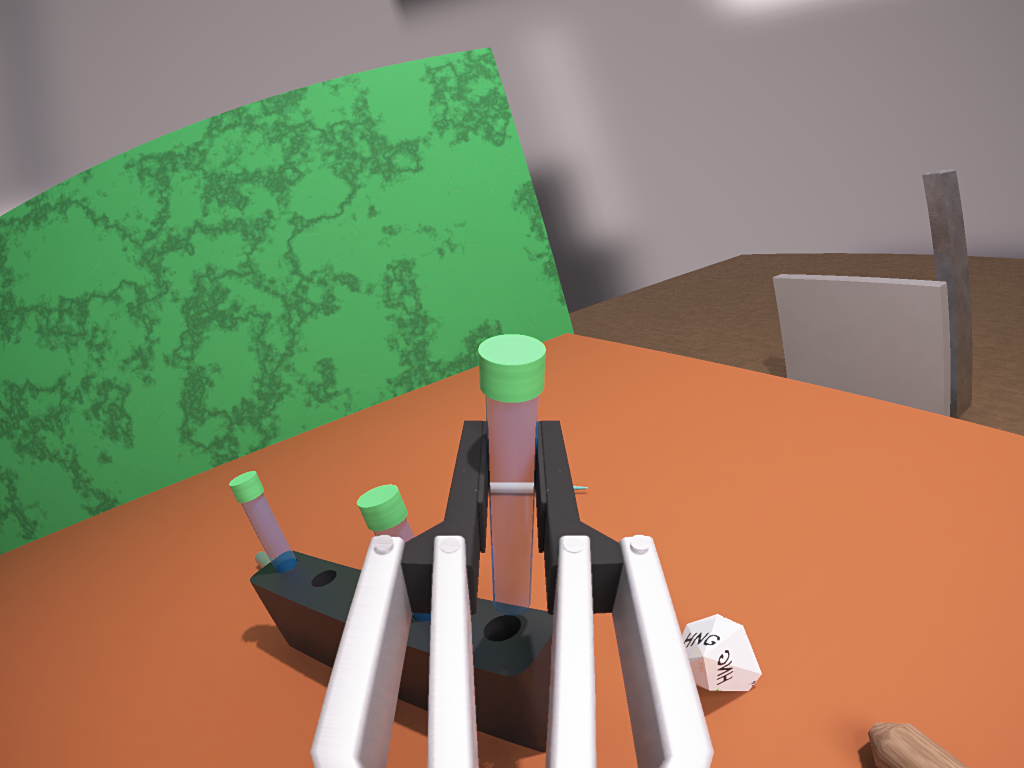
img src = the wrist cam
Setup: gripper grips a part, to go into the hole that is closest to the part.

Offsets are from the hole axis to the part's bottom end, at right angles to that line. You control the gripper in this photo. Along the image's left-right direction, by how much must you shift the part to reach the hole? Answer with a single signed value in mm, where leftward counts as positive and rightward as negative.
+7.3 mm
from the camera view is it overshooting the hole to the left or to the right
to the right
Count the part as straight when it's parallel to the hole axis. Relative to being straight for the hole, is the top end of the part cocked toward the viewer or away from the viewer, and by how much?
Toward the viewer, 18°
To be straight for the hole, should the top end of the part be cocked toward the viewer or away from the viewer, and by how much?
Away from the viewer, 18°
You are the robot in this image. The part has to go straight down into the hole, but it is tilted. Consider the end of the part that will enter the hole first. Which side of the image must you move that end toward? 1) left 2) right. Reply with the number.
2
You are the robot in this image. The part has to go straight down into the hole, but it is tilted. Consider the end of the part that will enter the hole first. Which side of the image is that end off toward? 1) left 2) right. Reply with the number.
1
